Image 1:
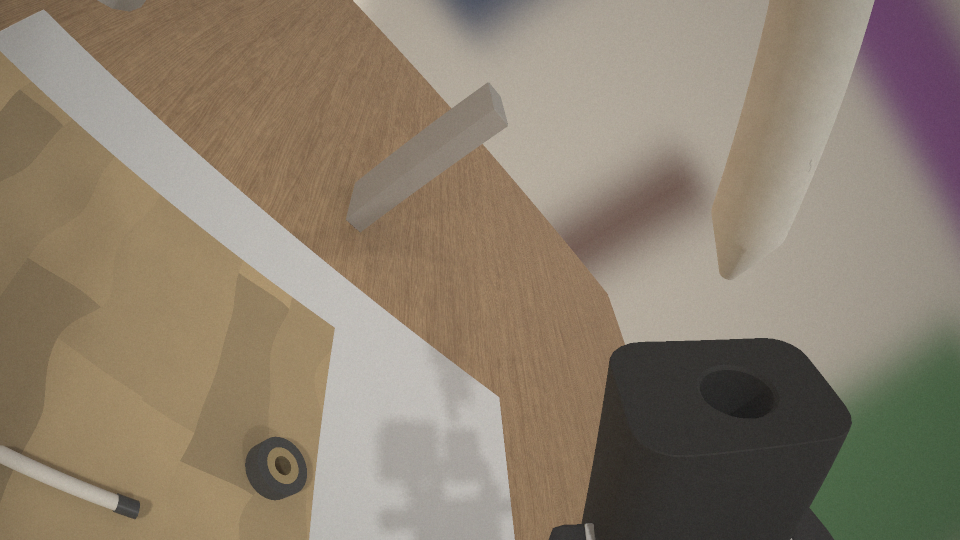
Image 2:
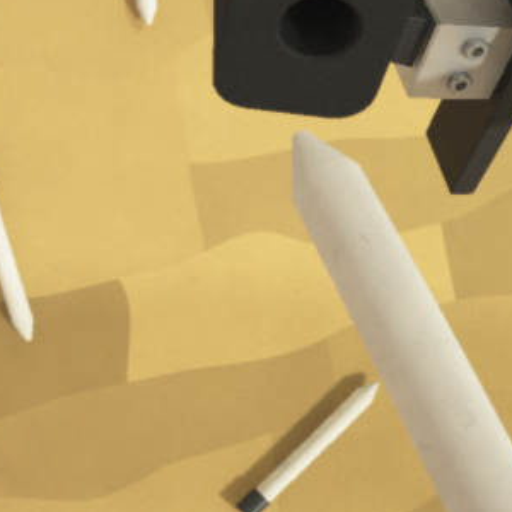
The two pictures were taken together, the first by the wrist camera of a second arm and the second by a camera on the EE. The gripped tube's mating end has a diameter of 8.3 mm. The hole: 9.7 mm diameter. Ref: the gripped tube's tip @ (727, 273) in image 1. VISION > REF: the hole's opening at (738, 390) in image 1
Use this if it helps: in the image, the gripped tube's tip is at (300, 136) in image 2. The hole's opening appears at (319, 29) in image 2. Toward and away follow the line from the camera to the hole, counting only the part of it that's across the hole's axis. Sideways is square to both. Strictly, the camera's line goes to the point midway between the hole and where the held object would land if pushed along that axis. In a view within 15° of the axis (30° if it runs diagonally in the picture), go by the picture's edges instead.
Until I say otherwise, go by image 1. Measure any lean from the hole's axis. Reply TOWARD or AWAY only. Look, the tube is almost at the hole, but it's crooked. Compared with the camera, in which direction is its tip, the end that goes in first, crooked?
AWAY

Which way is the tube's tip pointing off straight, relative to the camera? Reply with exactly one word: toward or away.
away

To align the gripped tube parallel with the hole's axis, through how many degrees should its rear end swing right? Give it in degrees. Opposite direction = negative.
-10

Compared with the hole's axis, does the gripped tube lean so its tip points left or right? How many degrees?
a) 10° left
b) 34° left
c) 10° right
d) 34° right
a

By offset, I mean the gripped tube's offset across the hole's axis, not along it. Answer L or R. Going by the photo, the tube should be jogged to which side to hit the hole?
R

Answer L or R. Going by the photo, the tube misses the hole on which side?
L
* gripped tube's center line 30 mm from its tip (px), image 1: (819, 7)
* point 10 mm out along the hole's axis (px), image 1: (759, 318)
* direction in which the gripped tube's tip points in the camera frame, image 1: [0.01, 0.70, 0.72]
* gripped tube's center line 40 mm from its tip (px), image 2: (466, 452)
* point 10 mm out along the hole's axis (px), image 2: (326, 86)
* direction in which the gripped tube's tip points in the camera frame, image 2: [-0.35, -0.77, 0.53]
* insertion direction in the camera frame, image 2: [-0.01, -0.79, 0.62]
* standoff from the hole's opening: 14.4 mm
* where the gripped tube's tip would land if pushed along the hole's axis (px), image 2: (292, 50)
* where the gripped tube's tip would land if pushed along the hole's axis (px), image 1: (702, 379)

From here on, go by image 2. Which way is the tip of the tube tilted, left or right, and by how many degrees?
Left, 19 degrees

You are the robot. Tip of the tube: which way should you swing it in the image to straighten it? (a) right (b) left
a
